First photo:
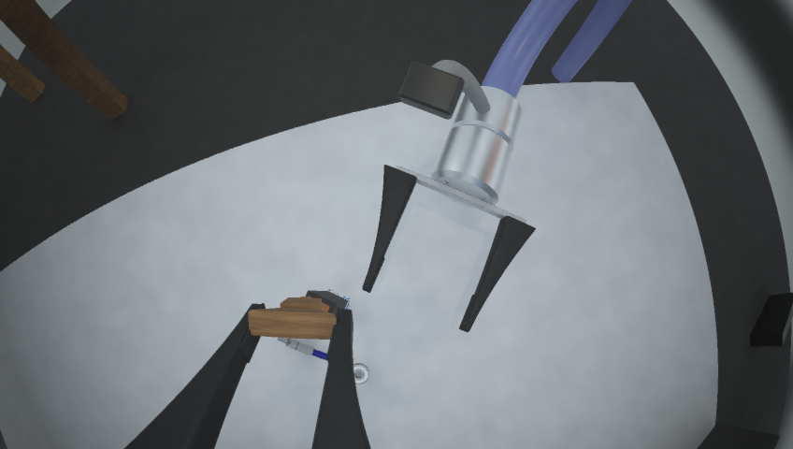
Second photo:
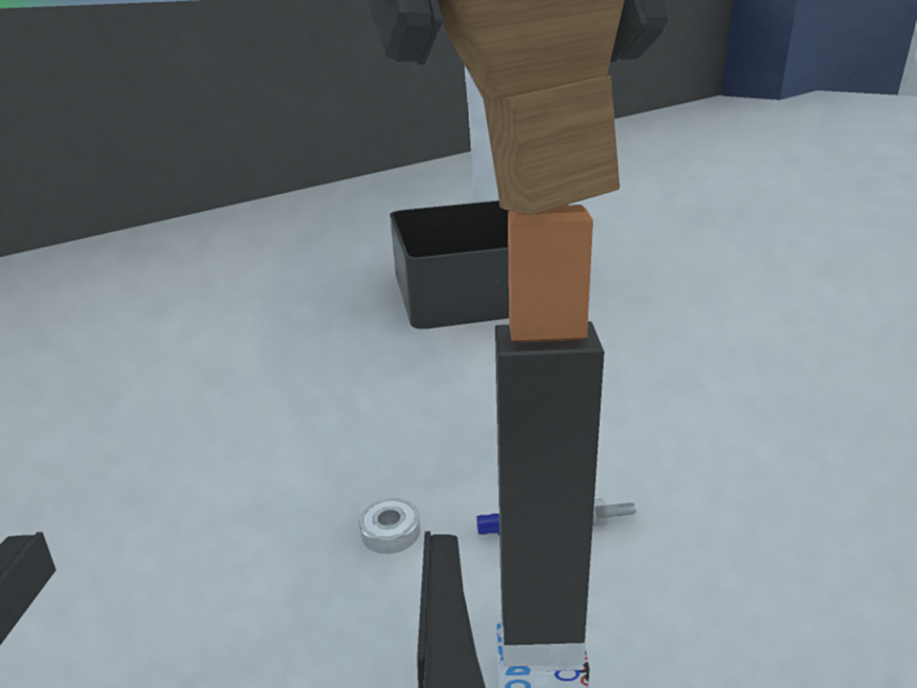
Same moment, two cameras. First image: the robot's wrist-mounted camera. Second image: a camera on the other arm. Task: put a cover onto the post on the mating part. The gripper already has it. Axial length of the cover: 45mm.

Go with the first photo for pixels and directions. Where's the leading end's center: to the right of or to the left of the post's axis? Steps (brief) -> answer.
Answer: Leading end at [304, 308], post at [308, 308]
Gap along the axis ≈ 1.8 mm
Pushed straight on, it lands at [305, 308]
Its miss has a component of 3.5 px to the left
Scale that way ≈ 1.58 px/mm
Offset = 3.5 / 1.58 = 2.2 mm
Final answer: Left
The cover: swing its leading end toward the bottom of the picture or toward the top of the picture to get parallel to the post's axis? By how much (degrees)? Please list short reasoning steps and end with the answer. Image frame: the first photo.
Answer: Leading end at [304, 308]
30 mm back along its center line: [296, 318]
If it were straight, that would be at [291, 310]
The difference has a component of 7.1 px toward the bottom of the picture
At about 1.94 px/mm, that's 7.1 / 1.94 = 3.7 mm
Its rear end leans asin(3.7 / 30) = 7° that way, so its leading end points toward the top of the picture
Final answer: Down, 7°
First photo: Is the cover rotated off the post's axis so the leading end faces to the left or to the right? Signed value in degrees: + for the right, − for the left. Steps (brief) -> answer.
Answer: Leading end at [304, 308]
30 mm back along its center line: [296, 318]
If it were straight, that would be at [291, 310]
The difference has a component of 5.3 px to the right
At about 1.87 px/mm, that's 5.3 / 1.87 = 2.8 mm
Its rear end leans asin(2.8 / 30) = 5° that way, so its leading end points to the left
Final answer: -5
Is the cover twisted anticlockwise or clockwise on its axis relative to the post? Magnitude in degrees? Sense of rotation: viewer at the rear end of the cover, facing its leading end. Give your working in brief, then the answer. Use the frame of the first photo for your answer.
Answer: Across its leading end, its midline runs from [287, 307] to [321, 308]
Matched to the post, that would run from [289, 300] to [320, 315]
So it's rolled about 24° anticlockwise
Final answer: Anticlockwise, 24°
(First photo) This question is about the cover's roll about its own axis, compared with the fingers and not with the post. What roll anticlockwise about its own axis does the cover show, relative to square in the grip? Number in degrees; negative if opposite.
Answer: -1
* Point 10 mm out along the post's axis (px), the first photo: [305, 309]
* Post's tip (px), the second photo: [549, 209]
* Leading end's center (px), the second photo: [559, 198]
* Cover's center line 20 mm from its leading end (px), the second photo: [546, 94]
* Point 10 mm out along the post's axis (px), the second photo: [550, 159]
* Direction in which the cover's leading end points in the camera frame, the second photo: [0.18, 0.90, 0.39]
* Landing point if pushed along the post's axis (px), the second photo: [559, 207]
